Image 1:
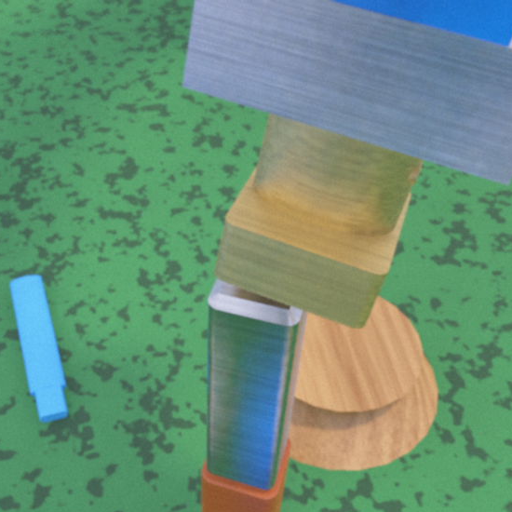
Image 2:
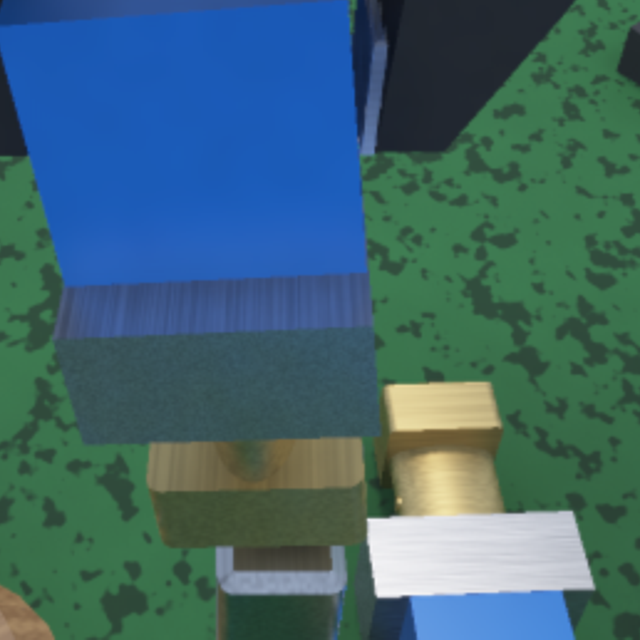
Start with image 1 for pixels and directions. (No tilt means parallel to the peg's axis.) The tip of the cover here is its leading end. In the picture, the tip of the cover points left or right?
left

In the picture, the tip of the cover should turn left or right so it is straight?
right

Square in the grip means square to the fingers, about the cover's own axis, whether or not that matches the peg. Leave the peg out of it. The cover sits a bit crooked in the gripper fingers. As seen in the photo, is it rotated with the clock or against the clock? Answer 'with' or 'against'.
with

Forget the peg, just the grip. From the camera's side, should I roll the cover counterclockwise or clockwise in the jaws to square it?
counterclockwise

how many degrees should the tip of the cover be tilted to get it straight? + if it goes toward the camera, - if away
-6°

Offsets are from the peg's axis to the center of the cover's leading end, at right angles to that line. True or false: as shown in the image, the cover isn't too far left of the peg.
True

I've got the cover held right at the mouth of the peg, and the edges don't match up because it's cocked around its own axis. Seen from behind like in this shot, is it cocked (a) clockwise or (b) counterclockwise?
a

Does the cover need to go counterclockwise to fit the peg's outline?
Yes

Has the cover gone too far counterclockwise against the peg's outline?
No
